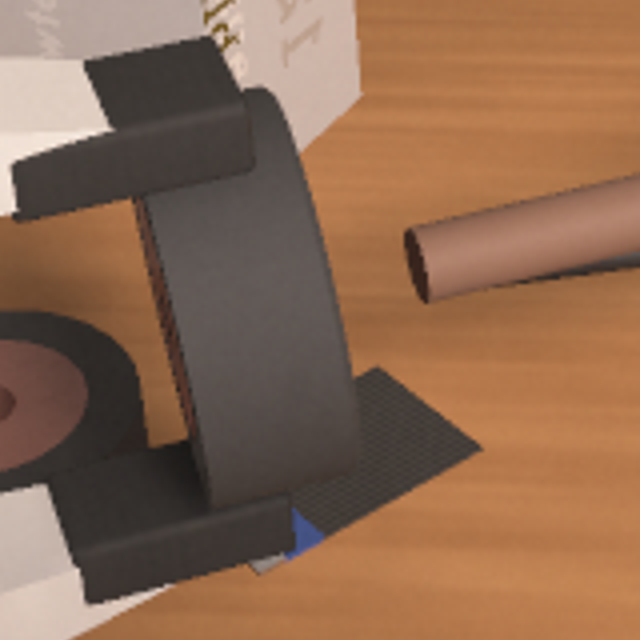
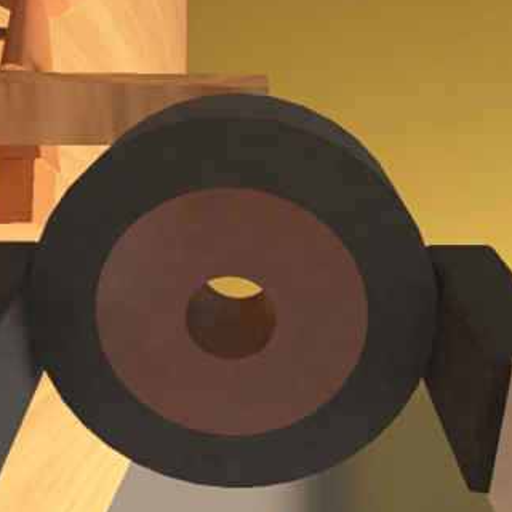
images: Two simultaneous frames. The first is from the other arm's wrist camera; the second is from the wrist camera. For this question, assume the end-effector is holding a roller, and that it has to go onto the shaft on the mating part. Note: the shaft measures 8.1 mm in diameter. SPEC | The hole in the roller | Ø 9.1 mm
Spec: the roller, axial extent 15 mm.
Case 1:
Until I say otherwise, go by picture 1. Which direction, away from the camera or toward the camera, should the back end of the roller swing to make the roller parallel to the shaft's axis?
toward
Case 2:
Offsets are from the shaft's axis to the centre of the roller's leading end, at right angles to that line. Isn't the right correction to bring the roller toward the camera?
Yes
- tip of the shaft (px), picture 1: x=416, y=265
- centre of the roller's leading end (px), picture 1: x=312, y=277
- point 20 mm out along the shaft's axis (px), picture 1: x=225, y=311
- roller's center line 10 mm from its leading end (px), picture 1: x=215, y=300
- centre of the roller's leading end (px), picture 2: x=238, y=262
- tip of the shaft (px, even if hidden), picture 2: x=237, y=242
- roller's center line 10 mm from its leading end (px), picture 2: x=233, y=297
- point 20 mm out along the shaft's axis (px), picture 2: x=238, y=318
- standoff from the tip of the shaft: 10 mm
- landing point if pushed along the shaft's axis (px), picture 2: x=237, y=228
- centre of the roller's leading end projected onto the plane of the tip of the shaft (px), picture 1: x=410, y=254
